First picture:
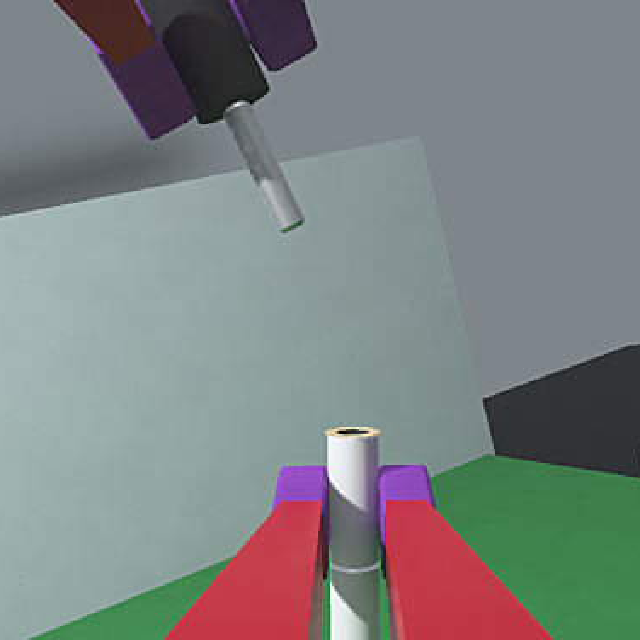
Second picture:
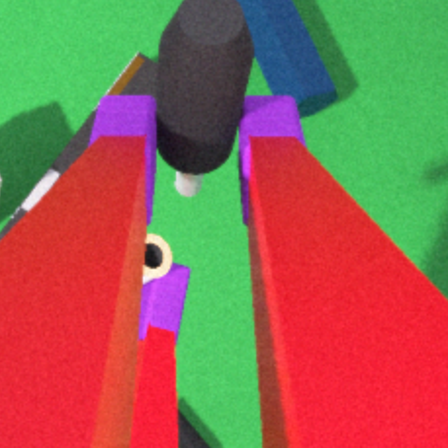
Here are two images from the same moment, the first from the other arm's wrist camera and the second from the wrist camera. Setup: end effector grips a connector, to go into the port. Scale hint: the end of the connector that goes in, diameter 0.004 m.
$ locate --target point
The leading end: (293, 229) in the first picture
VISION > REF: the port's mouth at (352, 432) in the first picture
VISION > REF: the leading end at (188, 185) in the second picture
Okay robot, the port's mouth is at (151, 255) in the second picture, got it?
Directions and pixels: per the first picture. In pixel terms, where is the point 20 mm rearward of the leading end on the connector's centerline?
(227, 91)
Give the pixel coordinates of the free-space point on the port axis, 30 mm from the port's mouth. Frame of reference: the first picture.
(349, 217)
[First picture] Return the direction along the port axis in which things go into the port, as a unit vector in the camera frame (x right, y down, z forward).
[0.02, 0.99, 0.15]
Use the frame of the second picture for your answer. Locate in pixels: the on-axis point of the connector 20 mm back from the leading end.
(195, 131)
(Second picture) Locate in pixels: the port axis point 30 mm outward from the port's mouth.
(236, 203)
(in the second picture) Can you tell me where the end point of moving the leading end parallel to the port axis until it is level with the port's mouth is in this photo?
(113, 238)
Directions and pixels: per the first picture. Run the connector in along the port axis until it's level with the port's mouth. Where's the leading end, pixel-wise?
(298, 431)
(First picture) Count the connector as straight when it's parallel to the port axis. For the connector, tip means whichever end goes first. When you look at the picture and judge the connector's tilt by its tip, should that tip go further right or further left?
The tip should go further left.
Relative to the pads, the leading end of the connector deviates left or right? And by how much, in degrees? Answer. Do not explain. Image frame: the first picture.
3° left
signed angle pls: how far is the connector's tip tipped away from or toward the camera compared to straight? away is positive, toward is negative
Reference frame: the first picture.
+3°
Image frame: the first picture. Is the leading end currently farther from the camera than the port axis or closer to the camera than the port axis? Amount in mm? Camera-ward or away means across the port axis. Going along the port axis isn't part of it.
1.3 mm farther
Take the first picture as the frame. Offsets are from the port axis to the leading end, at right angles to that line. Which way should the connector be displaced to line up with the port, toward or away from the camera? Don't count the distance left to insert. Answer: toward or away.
toward
